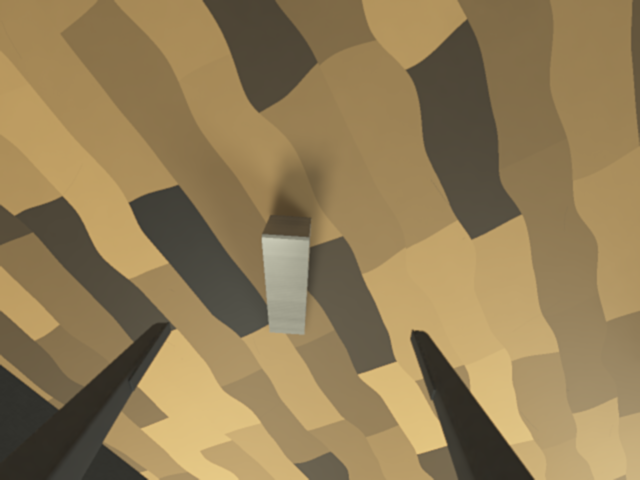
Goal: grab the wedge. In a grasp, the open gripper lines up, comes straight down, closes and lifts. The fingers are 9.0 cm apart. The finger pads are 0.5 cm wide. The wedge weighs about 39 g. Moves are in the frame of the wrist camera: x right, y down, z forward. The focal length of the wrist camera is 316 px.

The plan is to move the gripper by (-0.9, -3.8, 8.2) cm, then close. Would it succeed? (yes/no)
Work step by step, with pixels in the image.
Open fingertips: (217, 232) and (359, 236)
Their height above the table: 0.9 cm
Way in: clear.
The fingers overlap it by 2.0 cm from their tips.
Width at the pads: 2.6 cm
Once gripped, the pads press on it head-on.
Weight: about 39 g
Center of mass: (287, 270), 2.6 cm horizontally from the middle of where it's gripped
The pads can hold that.
Answer: yes

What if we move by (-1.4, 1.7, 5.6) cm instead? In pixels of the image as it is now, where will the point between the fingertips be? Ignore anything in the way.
(274, 331)

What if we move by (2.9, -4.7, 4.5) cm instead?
(354, 214)

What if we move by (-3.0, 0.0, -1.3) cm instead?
(198, 341)

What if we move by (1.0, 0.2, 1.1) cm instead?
(318, 326)

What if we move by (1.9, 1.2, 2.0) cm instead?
(337, 344)

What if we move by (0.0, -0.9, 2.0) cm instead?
(294, 297)

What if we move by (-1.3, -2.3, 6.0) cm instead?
(278, 258)

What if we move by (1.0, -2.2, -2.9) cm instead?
(315, 280)
